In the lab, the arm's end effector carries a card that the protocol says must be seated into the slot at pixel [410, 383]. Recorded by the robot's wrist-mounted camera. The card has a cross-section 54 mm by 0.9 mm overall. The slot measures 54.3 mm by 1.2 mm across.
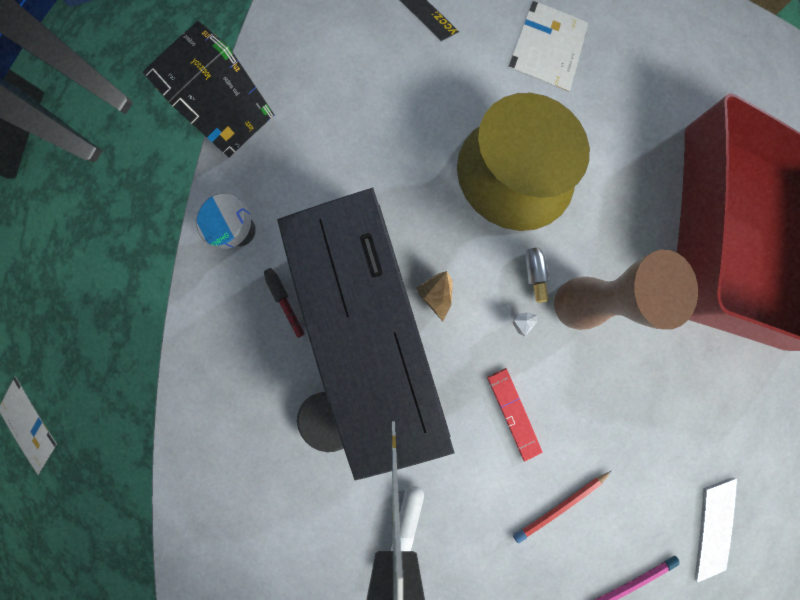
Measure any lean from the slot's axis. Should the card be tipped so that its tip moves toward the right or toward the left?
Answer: Its tip should move toward the right.
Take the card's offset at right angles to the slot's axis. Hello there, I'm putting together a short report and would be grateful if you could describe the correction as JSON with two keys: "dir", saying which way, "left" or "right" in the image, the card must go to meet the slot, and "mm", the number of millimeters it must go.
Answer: {"dir": "right", "mm": 4}
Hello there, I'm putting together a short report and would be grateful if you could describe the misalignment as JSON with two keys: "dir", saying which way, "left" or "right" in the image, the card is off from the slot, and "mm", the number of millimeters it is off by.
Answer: {"dir": "left", "mm": 4}
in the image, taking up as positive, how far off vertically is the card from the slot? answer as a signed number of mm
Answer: -30 mm
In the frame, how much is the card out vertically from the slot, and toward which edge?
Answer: 30 mm, toward the bottom edge
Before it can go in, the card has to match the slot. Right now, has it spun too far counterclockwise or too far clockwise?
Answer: clockwise
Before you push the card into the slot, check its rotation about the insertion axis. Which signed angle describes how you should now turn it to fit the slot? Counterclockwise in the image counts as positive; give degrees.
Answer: +17°
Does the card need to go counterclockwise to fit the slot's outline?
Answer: Yes
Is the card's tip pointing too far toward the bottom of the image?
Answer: No
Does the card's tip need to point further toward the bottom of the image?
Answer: Yes
